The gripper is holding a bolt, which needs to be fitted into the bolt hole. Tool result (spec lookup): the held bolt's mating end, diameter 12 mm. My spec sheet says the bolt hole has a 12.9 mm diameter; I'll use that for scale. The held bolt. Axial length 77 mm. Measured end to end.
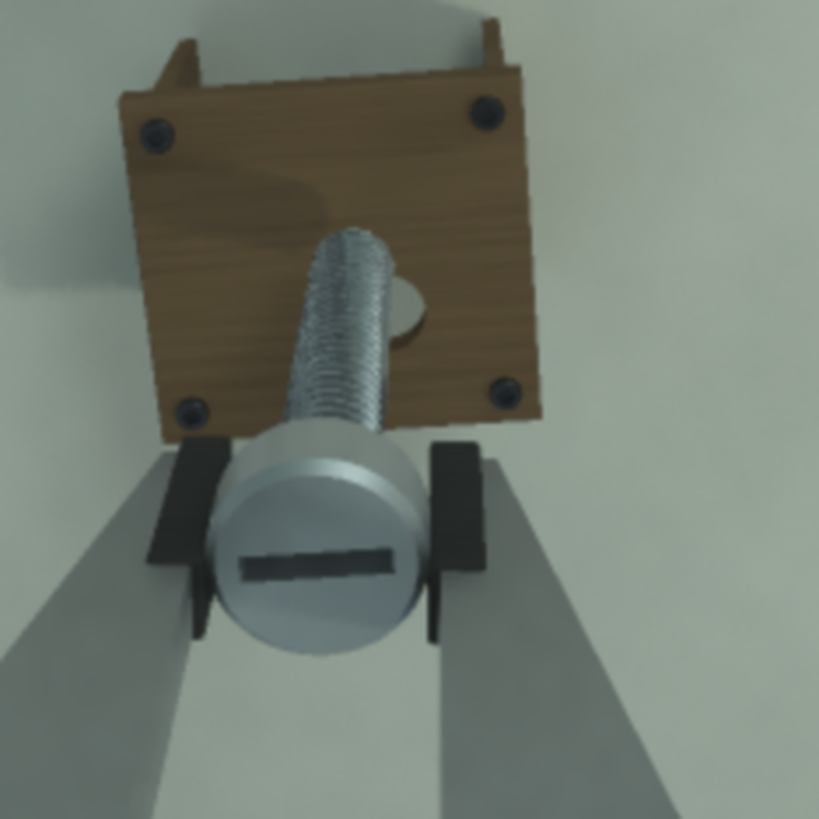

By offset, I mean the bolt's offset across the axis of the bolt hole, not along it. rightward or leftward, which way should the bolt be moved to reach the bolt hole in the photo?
rightward
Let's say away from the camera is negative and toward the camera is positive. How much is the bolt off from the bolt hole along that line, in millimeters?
+13.0 mm
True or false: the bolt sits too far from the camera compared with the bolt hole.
False
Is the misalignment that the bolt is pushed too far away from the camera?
No
